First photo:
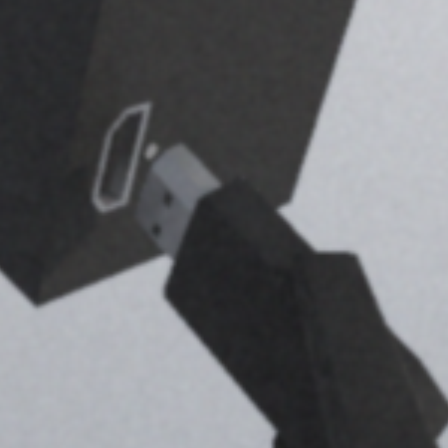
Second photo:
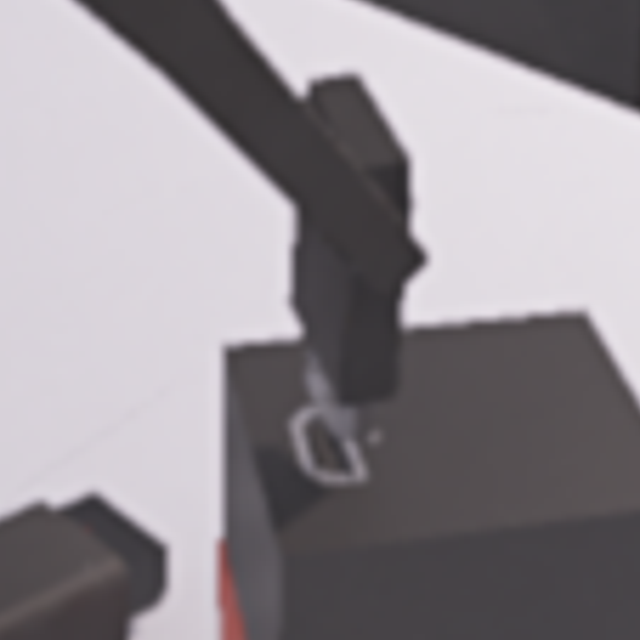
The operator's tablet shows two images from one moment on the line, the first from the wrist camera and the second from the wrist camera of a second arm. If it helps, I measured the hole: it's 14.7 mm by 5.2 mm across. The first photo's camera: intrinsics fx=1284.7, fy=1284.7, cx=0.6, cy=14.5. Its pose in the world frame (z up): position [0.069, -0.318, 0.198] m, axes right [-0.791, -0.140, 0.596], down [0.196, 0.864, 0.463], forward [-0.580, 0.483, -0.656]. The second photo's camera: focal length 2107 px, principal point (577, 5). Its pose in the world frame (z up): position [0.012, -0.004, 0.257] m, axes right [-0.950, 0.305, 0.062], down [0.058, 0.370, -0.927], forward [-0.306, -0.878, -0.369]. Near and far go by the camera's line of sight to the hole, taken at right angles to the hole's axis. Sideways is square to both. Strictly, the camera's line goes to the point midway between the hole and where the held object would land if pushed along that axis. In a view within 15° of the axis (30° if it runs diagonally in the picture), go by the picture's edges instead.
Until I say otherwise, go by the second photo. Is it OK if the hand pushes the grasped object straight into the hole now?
No. Swing the grasped object's rear end 2.2° to the left and 10.9° away from the viewer, pivoting on its leading end. Twist it 8.5° clockwise, as seen from its rear end. Move the grasped object 1 mm to the left. Then guide it straight in.
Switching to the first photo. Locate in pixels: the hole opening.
(119, 160)
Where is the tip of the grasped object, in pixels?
(154, 184)
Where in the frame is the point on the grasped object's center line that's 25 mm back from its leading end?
(288, 334)
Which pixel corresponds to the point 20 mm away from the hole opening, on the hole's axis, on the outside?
(229, 250)
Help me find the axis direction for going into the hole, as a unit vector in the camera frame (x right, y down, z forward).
[-0.60, -0.46, 0.66]
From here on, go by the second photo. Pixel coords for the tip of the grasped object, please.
(336, 405)
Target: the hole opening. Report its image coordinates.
(325, 444)
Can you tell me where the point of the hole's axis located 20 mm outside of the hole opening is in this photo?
(328, 303)
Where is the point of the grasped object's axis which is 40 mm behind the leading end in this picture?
(356, 146)
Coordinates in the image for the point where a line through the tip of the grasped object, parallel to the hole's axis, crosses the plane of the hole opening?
(335, 444)
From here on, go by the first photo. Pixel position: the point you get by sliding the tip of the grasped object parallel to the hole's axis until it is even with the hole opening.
(125, 160)
